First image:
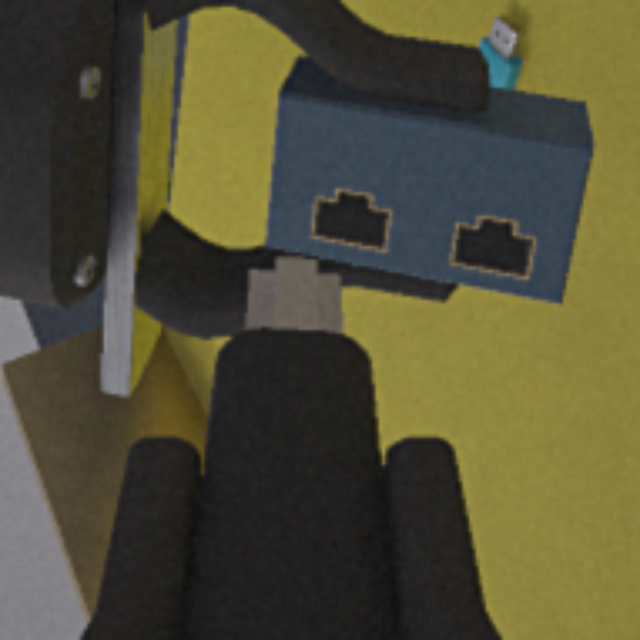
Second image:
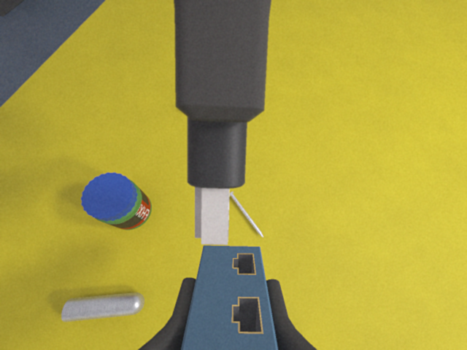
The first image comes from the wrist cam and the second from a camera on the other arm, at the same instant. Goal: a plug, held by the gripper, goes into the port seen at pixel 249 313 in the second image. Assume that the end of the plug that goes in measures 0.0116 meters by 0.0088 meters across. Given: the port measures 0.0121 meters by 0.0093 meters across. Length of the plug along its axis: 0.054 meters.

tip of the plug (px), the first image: [293, 292]
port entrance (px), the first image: [350, 224]
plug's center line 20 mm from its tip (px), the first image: [292, 410]
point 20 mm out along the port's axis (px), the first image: [330, 296]
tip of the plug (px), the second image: [216, 234]
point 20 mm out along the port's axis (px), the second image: [252, 269]
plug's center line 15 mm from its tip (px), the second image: [217, 181]
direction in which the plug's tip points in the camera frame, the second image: [-0.03, 0.99, 0.15]
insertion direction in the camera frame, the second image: [-0.02, 0.94, 0.35]
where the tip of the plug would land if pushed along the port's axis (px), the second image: [217, 323]
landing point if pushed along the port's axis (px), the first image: [337, 161]

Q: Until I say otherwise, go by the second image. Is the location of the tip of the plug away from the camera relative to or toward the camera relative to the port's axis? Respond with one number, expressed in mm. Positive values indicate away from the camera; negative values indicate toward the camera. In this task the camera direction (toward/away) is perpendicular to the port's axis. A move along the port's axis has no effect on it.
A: -4

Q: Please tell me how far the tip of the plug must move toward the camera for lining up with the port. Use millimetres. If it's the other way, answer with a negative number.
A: -4

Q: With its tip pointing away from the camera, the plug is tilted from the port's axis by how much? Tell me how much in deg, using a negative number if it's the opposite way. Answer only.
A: -12

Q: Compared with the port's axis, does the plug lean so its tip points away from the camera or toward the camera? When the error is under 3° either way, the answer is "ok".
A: toward

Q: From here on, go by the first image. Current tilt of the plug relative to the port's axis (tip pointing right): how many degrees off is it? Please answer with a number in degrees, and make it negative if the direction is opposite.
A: -12

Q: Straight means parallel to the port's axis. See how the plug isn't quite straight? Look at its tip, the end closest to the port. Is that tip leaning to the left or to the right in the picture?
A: Left
